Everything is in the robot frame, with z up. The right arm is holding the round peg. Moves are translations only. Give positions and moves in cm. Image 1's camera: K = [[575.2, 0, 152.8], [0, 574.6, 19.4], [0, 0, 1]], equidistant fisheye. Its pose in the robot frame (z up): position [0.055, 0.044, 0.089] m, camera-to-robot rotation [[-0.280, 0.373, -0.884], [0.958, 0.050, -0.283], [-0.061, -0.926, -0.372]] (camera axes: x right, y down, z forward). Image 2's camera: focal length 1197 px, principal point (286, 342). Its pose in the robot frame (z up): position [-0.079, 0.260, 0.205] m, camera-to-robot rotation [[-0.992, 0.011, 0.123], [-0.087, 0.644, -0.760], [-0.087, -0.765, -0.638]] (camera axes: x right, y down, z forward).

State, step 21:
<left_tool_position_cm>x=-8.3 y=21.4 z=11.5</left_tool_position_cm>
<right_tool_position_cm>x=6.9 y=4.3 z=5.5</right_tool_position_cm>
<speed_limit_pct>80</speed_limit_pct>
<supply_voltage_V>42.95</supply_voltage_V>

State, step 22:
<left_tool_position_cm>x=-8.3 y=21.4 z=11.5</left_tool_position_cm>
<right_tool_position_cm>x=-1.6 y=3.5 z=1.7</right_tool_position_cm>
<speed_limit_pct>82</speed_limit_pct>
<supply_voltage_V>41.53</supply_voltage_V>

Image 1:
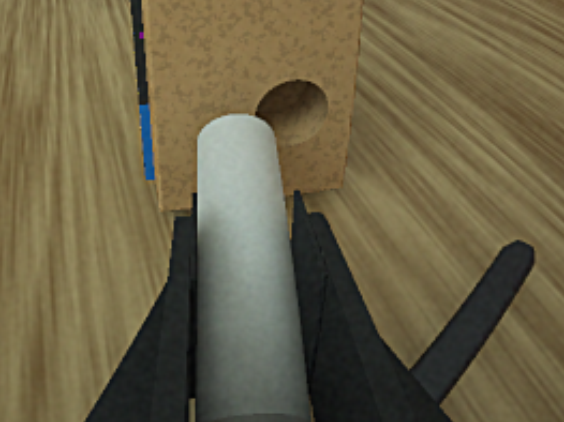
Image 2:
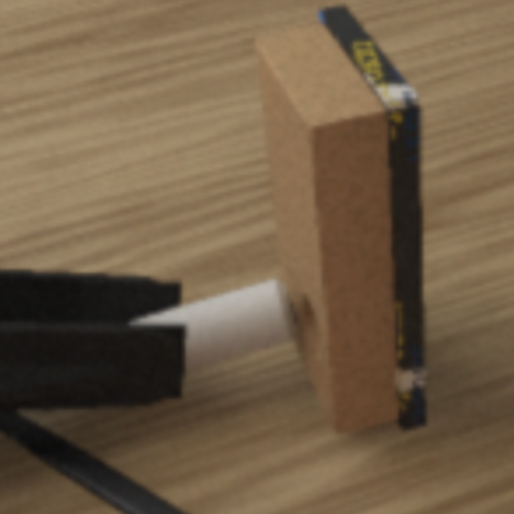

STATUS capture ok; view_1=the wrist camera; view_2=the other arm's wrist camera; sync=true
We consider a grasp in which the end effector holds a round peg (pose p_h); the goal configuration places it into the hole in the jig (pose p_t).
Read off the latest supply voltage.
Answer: 41.53 V
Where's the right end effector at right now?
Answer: x=-1.6 y=3.5 z=1.7
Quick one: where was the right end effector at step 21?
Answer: x=6.9 y=4.3 z=5.5
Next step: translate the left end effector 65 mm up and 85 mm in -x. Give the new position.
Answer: x=-16.8 y=21.4 z=18.0
